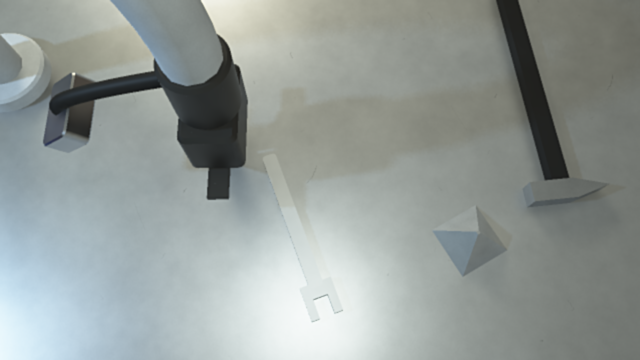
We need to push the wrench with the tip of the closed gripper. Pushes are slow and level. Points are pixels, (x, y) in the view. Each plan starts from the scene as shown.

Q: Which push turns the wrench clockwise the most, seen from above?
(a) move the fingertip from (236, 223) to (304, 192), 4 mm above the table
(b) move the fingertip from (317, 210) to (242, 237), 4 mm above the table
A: (a)

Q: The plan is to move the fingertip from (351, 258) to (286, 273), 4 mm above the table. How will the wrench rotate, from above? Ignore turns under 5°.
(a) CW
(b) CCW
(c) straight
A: a

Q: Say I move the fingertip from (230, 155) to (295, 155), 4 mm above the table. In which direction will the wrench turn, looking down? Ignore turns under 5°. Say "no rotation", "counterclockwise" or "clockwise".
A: clockwise

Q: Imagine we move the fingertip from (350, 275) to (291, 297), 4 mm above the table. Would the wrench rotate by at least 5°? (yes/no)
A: yes

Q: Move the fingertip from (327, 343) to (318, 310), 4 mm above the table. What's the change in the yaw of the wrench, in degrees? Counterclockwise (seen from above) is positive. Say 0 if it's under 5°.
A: 0

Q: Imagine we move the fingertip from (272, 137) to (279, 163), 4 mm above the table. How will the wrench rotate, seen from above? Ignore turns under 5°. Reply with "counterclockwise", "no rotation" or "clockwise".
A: no rotation
